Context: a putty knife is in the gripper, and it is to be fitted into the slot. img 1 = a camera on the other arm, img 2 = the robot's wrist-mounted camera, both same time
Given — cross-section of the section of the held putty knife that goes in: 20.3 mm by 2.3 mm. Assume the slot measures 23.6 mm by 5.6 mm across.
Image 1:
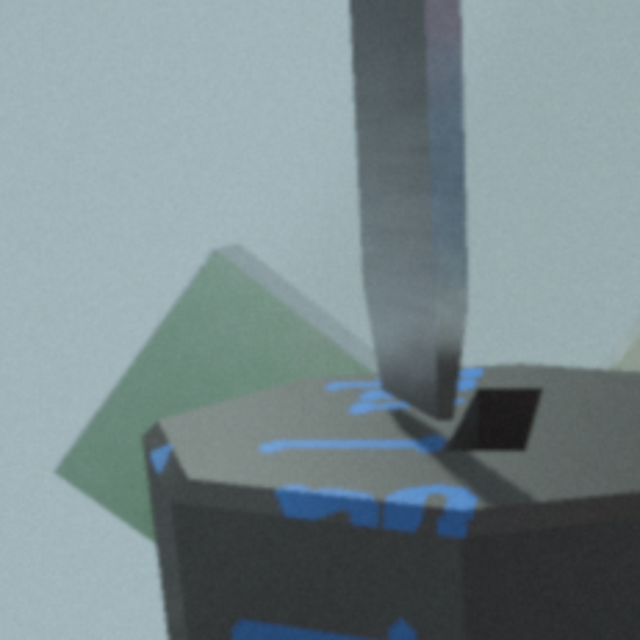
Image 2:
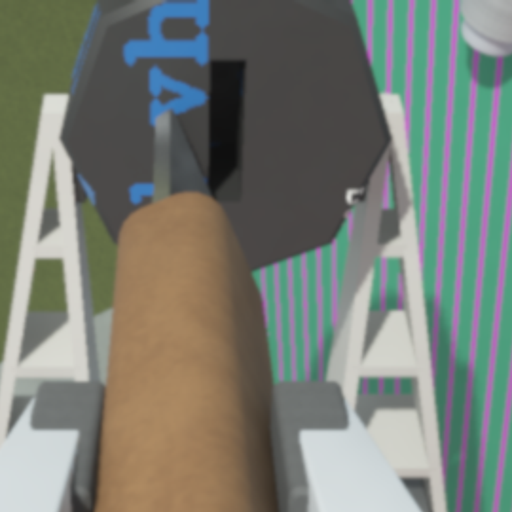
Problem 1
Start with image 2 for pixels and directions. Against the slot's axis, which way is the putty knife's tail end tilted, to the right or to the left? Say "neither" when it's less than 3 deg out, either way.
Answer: neither

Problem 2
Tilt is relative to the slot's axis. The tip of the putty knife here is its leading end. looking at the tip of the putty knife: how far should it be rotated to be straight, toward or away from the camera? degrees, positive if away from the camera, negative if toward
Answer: -3°

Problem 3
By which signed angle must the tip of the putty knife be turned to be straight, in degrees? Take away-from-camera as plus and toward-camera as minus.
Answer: -3°

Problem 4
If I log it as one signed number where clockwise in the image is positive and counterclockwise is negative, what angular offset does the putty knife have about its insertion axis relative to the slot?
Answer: -23°

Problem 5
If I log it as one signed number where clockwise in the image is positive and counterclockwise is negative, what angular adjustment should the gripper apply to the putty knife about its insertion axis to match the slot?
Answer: 23°

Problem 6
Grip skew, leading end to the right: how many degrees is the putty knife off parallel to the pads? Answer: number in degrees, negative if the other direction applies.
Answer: -1

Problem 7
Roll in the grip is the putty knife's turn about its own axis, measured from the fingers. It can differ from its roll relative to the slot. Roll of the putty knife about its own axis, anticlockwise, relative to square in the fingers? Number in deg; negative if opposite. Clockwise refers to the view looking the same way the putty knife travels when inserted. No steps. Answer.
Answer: 23

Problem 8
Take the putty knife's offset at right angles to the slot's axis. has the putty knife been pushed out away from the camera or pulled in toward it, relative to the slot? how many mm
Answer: pushed out away from the camera, 2.4 mm

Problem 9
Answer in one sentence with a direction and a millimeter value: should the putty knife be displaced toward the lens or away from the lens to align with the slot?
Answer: It should be displaced 2.4 mm toward the lens.
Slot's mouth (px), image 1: (498, 416)
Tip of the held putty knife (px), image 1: (415, 404)
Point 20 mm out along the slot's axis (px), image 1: (489, 135)
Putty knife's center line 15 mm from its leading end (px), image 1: (407, 190)
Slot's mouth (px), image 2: (226, 134)
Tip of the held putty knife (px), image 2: (189, 154)
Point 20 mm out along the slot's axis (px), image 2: (230, 193)
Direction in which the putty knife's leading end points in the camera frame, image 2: [-0.01, -0.63, 0.78]
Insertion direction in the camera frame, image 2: [0.00, -0.66, 0.75]
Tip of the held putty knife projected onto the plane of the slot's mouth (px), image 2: (189, 150)
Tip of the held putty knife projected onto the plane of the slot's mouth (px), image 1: (416, 423)

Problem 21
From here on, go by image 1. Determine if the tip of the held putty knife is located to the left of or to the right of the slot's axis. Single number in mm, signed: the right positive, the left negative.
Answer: -6.2
